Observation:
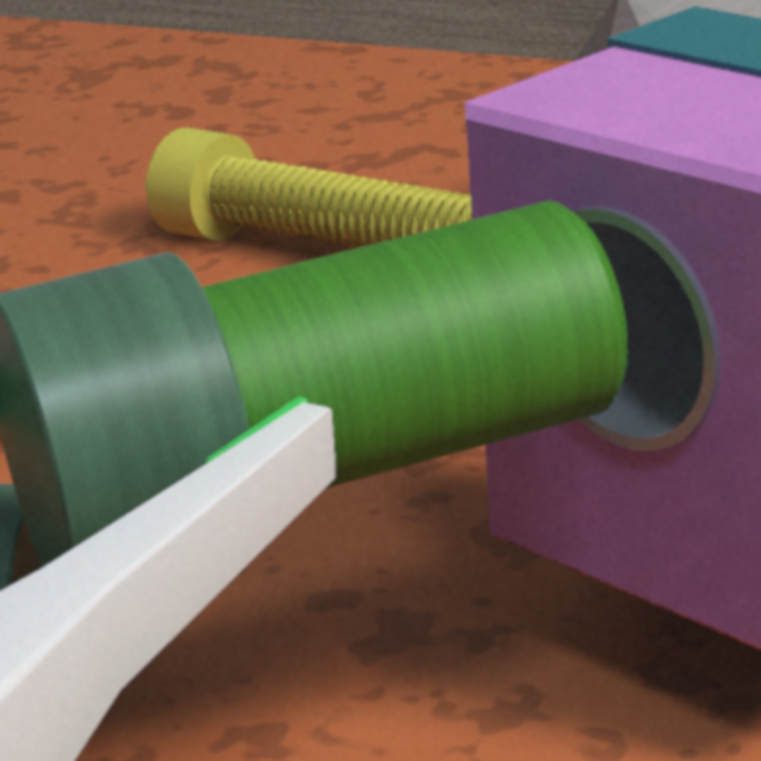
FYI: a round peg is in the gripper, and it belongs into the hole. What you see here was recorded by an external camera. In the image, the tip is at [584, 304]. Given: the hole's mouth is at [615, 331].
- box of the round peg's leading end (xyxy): [543, 212, 627, 396]
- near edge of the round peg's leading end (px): [616, 282]
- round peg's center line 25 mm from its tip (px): [415, 348]
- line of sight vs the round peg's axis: 68 degrees
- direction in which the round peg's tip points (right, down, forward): [0.94, -0.25, 0.23]
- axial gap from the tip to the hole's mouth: 8 mm
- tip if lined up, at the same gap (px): [578, 349]
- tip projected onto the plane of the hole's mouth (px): [621, 287]
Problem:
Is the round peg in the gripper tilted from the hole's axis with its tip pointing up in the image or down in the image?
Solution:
down
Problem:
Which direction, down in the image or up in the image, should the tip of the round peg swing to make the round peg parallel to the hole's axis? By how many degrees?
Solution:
up, 10 degrees
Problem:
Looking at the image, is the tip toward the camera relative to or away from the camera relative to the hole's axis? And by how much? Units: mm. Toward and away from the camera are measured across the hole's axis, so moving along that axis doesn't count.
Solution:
toward, 5 mm
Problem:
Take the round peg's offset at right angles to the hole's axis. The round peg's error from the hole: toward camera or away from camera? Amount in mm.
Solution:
Toward camera, 5 mm.
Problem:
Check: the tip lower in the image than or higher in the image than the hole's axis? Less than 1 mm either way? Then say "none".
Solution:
higher
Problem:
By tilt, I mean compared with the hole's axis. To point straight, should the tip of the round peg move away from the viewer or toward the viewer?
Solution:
away
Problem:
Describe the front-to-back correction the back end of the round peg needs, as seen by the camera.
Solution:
Leaning toward the camera
